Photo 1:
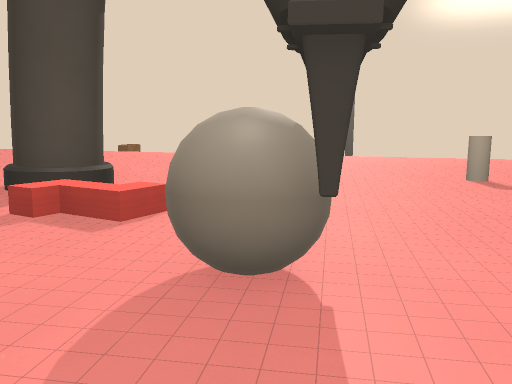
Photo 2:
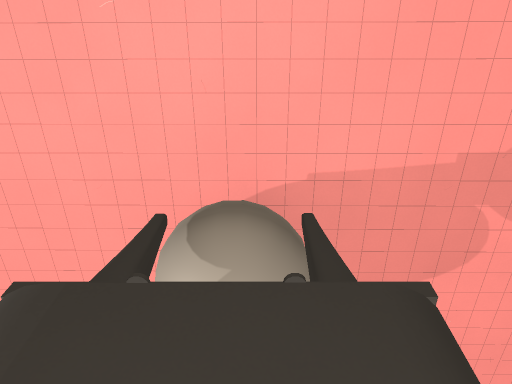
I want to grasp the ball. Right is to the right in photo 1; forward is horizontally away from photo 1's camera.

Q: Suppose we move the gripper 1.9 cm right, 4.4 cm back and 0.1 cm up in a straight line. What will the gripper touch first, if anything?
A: Nothing
